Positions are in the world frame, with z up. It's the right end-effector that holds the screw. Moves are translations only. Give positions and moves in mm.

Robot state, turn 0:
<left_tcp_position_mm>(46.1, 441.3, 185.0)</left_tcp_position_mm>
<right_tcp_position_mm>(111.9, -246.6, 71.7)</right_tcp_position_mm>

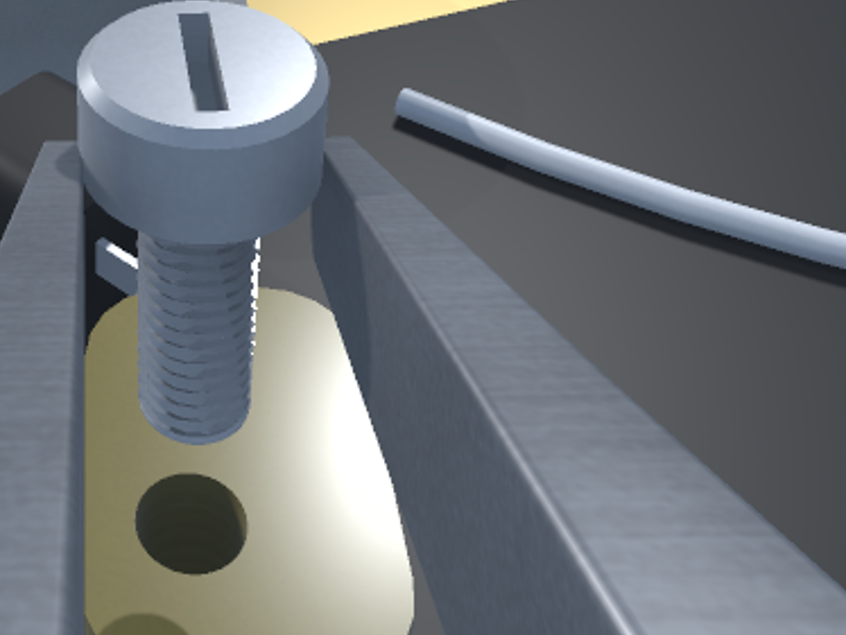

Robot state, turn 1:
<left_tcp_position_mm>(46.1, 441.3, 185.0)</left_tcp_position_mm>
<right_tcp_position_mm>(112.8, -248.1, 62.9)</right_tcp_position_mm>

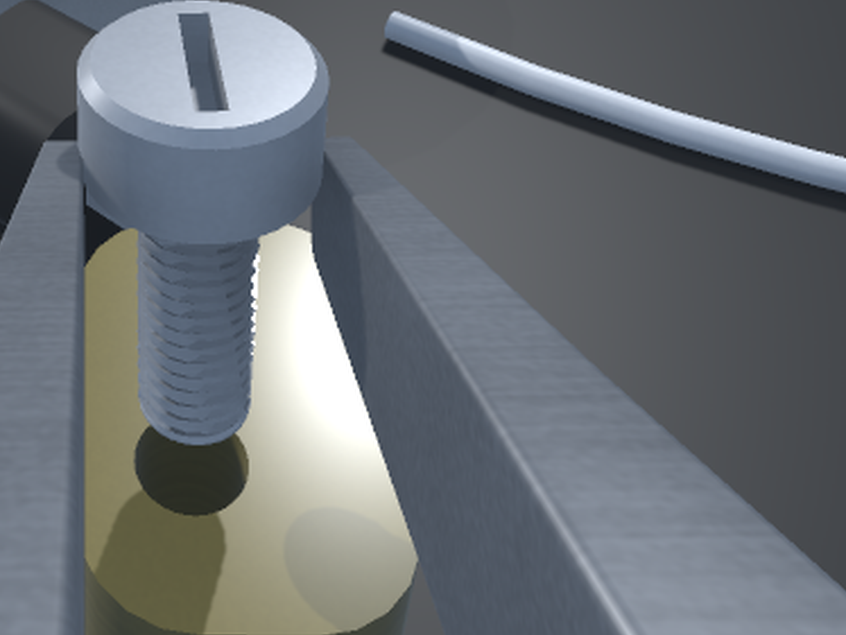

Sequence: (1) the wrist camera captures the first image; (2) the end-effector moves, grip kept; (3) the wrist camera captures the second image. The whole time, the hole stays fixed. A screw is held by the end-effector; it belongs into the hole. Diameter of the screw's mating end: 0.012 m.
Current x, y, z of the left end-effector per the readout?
(46.1, 441.3, 185.0)

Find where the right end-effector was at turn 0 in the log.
(111.9, -246.6, 71.7)

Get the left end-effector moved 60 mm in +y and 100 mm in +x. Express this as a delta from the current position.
(100.0, 60.0, 0.0)
